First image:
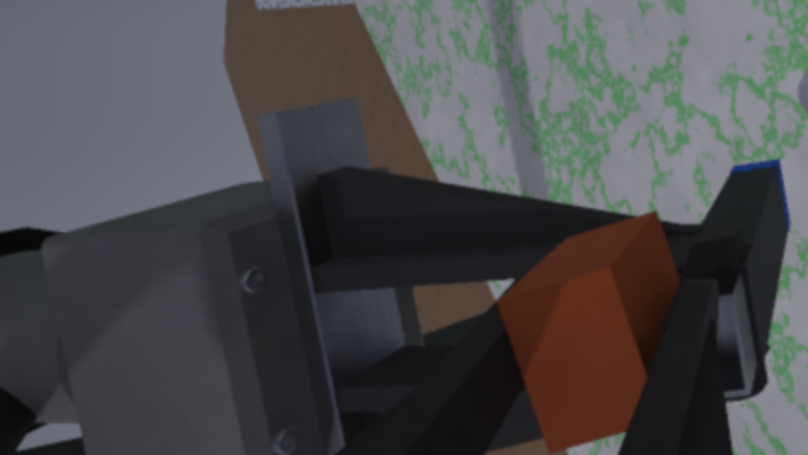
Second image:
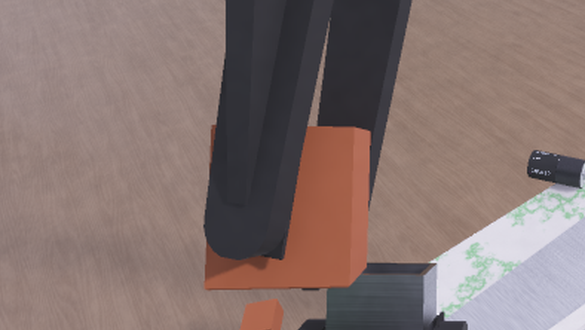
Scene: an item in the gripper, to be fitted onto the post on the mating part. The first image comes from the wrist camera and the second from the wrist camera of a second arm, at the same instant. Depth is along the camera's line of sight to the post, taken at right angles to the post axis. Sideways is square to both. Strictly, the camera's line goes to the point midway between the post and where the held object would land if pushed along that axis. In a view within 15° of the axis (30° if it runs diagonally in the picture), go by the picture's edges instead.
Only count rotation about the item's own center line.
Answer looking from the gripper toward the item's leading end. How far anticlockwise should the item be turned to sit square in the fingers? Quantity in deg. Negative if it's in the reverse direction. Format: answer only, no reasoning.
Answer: -18

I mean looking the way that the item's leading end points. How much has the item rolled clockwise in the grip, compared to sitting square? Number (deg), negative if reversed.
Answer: -18

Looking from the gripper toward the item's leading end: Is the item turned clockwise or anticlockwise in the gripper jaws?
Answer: Anticlockwise
